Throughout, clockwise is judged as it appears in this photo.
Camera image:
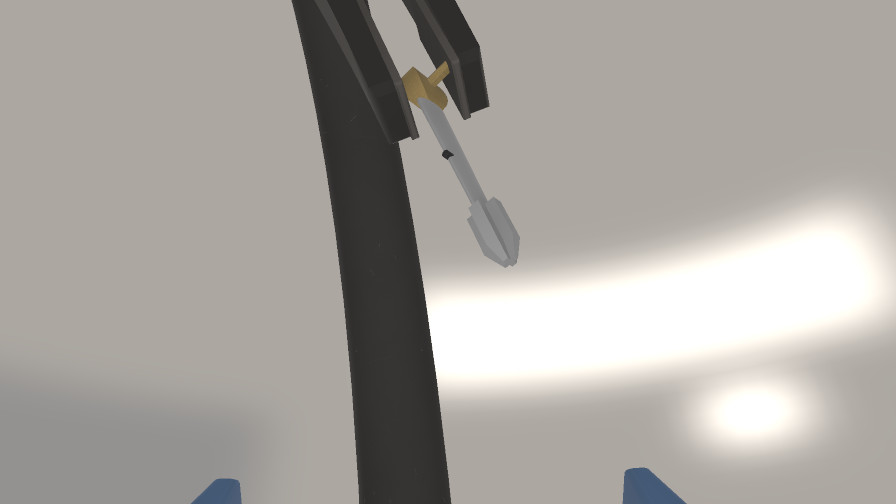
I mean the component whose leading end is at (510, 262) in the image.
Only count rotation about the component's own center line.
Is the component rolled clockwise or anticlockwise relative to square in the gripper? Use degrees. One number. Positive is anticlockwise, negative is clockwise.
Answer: +30
